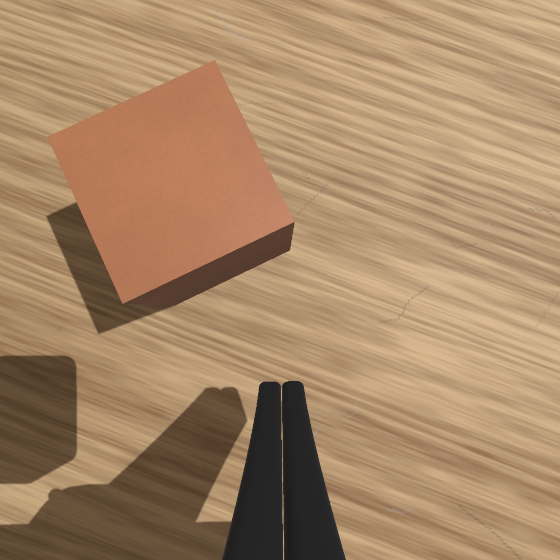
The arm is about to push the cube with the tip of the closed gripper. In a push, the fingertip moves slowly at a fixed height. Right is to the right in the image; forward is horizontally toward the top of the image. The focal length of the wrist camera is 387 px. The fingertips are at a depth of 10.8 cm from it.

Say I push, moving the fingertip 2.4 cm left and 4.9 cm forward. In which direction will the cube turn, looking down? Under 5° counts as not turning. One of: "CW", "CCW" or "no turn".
no turn
